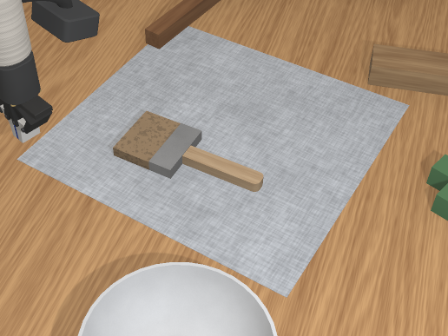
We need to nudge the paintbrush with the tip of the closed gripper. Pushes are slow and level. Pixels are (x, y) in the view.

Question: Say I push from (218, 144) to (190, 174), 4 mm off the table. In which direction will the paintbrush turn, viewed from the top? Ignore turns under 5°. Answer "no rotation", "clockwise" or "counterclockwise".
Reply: clockwise
